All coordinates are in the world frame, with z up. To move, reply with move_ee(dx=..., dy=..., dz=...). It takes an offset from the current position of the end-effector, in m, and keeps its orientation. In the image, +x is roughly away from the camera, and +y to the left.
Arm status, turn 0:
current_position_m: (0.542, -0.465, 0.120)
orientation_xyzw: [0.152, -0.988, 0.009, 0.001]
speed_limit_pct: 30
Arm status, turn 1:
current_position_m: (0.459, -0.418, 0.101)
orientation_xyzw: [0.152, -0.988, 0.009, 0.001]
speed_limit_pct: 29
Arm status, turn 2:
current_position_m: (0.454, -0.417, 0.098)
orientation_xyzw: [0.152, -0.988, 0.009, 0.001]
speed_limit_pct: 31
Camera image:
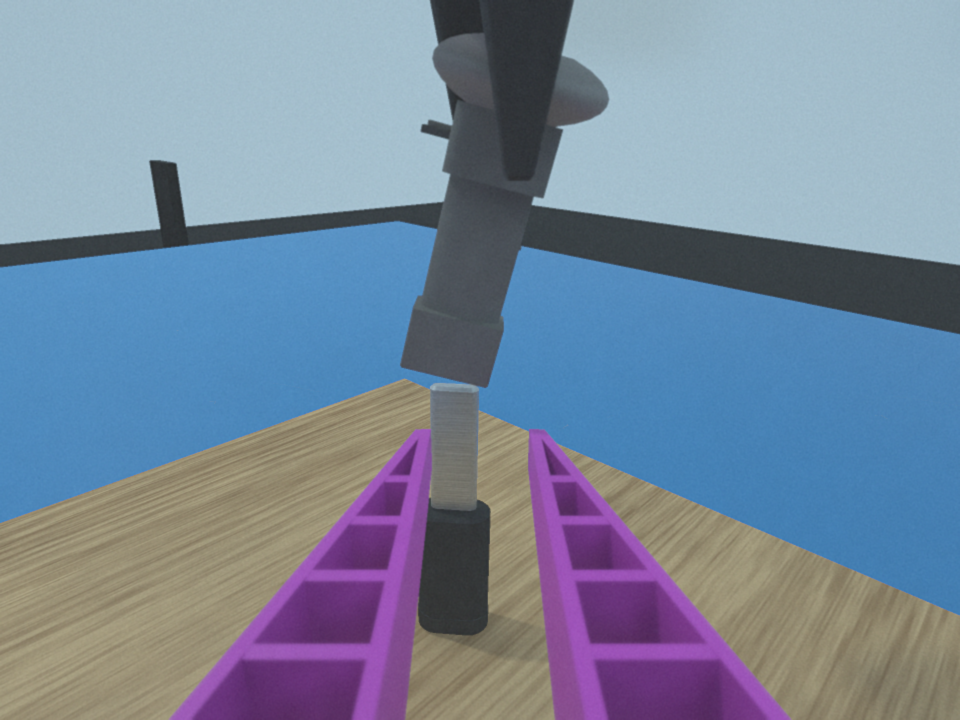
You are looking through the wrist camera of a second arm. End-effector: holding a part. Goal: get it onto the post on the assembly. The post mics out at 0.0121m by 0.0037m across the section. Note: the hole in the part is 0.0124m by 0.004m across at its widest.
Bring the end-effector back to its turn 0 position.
move_ee(dx=0.088, dy=-0.048, dz=0.022)

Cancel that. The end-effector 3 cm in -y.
move_ee(dx=0.000, dy=-0.030, dz=0.000)
